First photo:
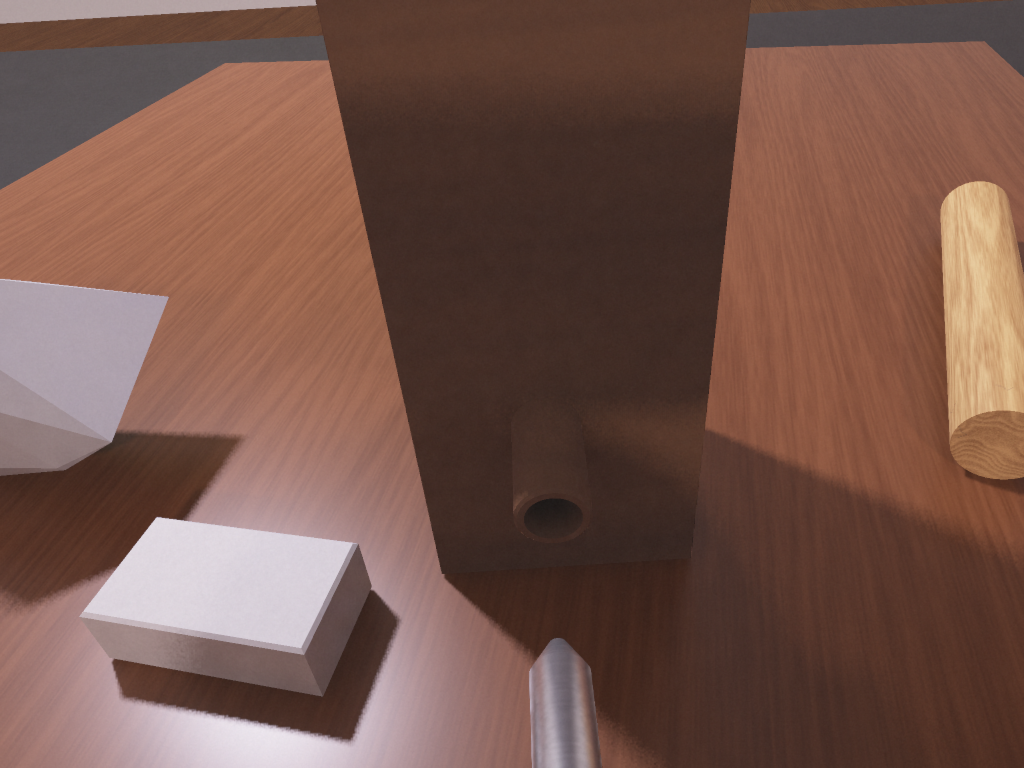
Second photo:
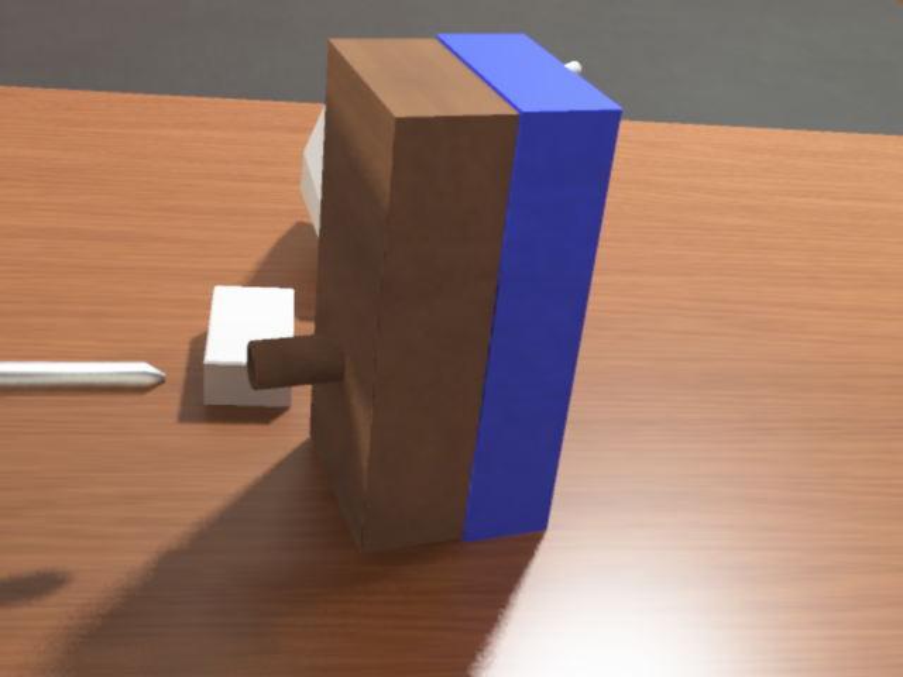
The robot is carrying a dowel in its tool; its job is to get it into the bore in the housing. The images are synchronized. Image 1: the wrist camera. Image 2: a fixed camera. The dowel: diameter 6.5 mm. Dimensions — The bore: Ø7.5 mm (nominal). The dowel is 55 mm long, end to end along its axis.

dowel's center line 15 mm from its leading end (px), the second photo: [83, 378]
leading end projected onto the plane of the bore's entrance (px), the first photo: [549, 527]
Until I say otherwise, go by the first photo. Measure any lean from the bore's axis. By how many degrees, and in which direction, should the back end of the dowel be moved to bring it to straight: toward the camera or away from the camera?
7°, away from the camera
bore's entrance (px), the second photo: [250, 365]
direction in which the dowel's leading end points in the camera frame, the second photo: [0.92, 0.01, 0.40]
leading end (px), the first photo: [557, 644]
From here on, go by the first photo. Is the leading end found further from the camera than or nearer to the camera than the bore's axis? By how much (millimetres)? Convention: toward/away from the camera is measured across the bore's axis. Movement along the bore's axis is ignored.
1 mm further
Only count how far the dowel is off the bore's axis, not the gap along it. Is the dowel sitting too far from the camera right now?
Yes
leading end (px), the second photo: [164, 378]
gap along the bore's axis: 17 mm
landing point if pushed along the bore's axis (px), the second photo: [249, 370]
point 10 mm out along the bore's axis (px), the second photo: [199, 370]
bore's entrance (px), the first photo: [553, 518]
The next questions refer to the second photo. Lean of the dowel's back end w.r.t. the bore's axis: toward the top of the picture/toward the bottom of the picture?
up
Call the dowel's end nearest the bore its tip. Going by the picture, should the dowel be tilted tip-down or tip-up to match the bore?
tip-up
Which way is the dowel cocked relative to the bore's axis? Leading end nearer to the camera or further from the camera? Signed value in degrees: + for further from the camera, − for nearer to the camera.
+4
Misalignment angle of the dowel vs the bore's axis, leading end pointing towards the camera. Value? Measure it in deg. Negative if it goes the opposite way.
-4
